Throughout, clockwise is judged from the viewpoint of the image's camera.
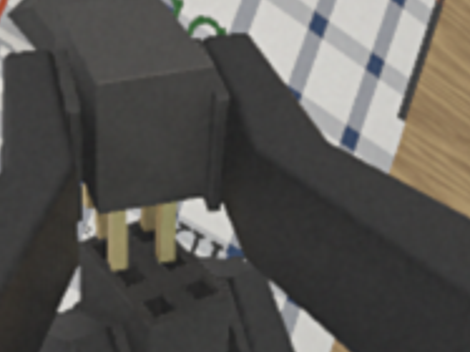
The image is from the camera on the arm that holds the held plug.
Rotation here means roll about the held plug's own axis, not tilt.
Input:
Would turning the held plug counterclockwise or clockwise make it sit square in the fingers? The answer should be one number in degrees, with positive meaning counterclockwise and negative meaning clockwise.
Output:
-8
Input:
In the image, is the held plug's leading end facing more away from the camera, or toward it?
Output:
Away
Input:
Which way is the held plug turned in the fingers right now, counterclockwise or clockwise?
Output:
Counterclockwise
